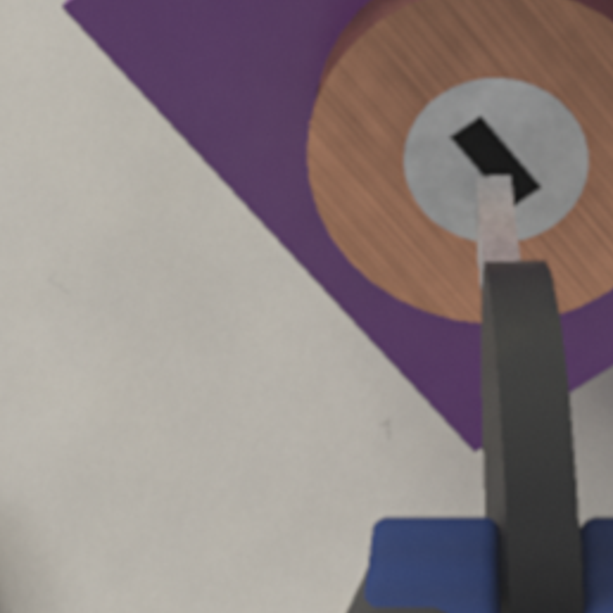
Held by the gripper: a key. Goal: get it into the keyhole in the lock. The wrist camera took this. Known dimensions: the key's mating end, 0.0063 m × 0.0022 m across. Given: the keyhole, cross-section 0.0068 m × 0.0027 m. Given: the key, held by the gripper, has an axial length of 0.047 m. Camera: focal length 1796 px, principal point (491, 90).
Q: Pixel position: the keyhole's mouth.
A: (496, 162)
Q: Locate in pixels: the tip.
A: (490, 192)
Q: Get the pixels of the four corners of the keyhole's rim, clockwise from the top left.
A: (449, 136), (480, 114), (542, 187), (510, 208)
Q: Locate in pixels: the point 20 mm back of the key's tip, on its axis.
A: (510, 381)
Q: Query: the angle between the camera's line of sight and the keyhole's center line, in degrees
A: 26.9 degrees
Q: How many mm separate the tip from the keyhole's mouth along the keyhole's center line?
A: 0 mm
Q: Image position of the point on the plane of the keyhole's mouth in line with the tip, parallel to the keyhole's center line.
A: (490, 189)
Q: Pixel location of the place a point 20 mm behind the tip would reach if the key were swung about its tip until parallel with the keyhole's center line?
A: (487, 355)
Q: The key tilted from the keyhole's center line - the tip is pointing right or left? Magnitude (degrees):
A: Left, 3.9 degrees
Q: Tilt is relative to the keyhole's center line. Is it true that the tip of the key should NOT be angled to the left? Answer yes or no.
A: yes
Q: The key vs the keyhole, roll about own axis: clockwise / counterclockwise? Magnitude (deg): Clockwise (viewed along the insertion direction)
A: Clockwise, 36.9 degrees
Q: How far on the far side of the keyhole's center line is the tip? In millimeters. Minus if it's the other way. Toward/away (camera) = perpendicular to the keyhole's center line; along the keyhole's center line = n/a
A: 2
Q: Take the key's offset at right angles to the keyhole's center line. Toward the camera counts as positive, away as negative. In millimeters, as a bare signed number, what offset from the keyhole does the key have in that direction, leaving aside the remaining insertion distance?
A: -2
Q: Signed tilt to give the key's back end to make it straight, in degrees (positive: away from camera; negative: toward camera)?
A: -5.1°
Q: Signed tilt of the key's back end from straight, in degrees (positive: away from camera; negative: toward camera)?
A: +5.1°
